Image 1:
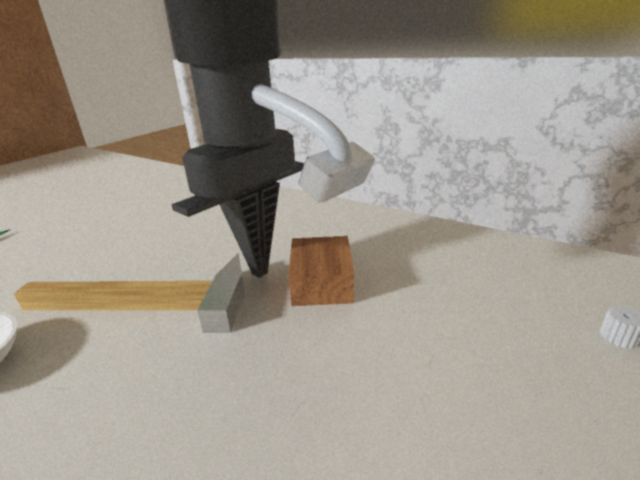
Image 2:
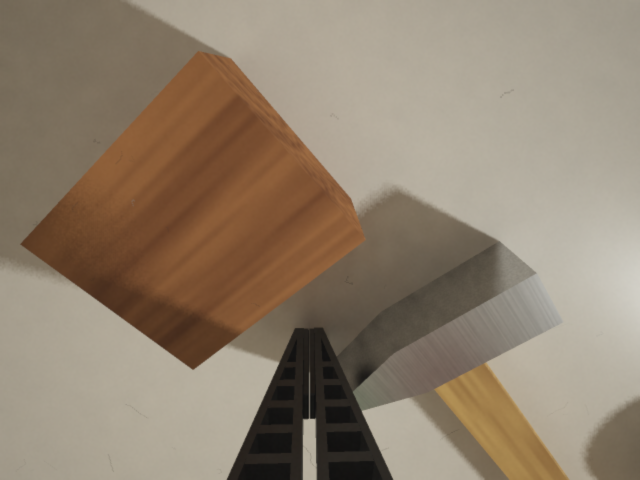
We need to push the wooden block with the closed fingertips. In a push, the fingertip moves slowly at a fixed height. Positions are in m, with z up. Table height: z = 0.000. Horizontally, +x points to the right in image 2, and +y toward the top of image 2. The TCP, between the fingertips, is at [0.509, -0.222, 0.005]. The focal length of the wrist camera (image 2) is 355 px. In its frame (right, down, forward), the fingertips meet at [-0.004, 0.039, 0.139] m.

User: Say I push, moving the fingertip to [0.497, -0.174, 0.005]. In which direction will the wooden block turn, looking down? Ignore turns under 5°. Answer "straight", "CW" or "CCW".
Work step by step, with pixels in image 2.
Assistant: The push goes from [309, 339] to [268, 226].
In image 2, it goes mostly up.
The center of mass is at [211, 217]. Projected to the push's height, it's at [220, 204].
The push's line passes right of the center of mass.
Pushing up, right of the center of mass, turns it counterclockwise.
Answer: CCW

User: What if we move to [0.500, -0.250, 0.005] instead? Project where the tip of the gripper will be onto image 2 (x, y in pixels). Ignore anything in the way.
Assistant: [288, 391]

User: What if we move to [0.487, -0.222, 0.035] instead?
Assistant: [237, 407]
